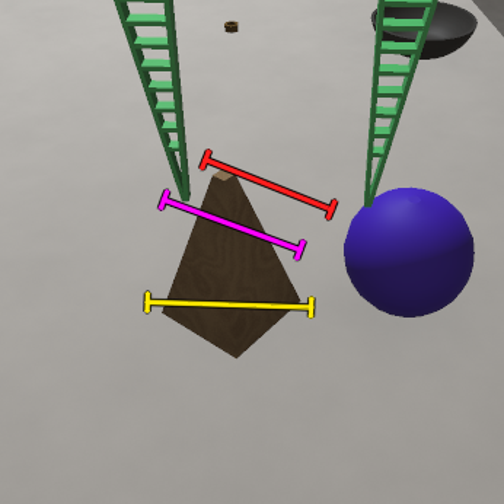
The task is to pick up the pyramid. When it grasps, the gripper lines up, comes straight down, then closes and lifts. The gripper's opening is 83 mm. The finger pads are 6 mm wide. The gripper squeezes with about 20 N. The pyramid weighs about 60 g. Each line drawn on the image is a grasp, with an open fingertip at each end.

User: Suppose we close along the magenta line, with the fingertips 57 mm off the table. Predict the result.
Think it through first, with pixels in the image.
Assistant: Open fingertips: [164, 199] and [300, 250]
Way in: clear.
The fingers overlap it by 30 mm from their tips.
Width at the pads: 24 mm
Once gripped, the pads press on it about 15° from head-on.
Weight: about 60 g
Center of mass: [229, 272], 1 mm horizontally from the middle of where it's gripped
The pads can hold that.
Answer: It's held firmly, and lifts cleanly.
